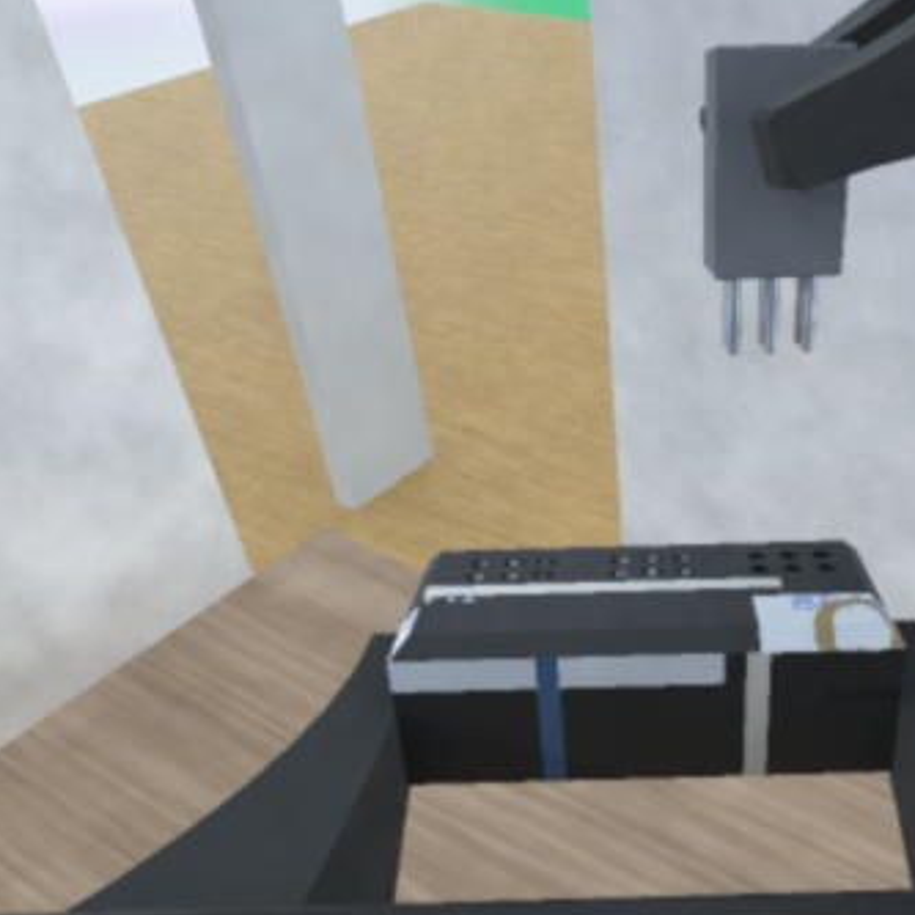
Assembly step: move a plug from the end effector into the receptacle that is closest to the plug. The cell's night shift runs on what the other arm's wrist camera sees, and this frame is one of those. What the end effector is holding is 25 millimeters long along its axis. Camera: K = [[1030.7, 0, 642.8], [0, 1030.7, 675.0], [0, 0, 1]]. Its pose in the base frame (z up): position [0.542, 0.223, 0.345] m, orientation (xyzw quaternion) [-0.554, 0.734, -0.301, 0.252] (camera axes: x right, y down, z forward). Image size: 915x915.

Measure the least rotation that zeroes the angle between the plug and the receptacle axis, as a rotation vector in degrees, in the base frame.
[0, 1, 0]

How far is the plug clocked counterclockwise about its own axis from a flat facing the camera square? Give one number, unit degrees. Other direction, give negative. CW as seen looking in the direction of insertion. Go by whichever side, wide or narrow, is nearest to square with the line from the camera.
10

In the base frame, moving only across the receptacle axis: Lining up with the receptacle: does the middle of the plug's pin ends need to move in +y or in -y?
-y

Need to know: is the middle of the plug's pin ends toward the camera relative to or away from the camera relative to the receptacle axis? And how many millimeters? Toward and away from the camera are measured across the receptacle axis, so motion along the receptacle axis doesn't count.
toward, 1 mm

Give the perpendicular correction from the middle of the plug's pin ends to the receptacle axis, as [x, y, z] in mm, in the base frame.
[-0.3, -3.5, -0.2]

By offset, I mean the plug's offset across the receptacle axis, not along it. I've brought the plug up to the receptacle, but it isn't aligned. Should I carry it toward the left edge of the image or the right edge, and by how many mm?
The right edge, 3 mm

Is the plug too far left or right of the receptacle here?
left

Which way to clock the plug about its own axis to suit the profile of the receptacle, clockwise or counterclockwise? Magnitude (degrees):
clockwise, 3°

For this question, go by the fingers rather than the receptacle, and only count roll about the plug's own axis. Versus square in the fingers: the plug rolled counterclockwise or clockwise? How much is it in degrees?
clockwise, 11°

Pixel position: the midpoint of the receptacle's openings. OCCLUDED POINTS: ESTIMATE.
[791, 560]

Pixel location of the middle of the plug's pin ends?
[767, 348]

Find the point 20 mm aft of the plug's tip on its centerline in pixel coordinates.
[776, 110]

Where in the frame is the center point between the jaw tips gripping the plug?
[738, 150]

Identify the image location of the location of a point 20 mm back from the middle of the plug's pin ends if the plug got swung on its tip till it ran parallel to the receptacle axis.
[775, 110]

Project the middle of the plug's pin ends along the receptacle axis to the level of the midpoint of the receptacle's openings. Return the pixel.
[759, 563]

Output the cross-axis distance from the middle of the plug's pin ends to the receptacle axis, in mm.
4 mm
